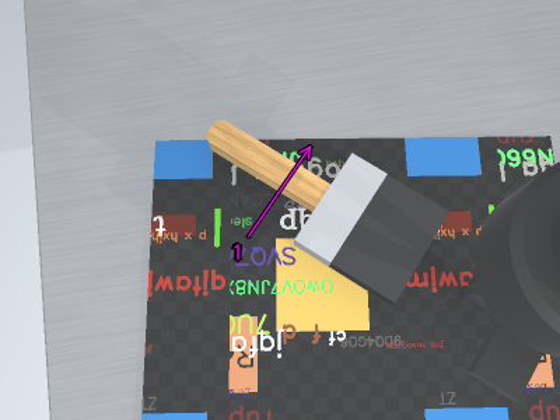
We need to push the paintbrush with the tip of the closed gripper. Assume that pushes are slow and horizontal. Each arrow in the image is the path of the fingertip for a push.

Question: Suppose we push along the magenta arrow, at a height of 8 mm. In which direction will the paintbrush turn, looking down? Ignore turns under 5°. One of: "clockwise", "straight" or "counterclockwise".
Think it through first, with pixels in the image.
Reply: The push goes from (248, 236) to (310, 146).
In the image, it goes mostly up.
The center of mass is at (338, 208).
The push's line passes left of the center of mass.
Pushing up, left of the center of mass, turns it clockwise.
Answer: clockwise
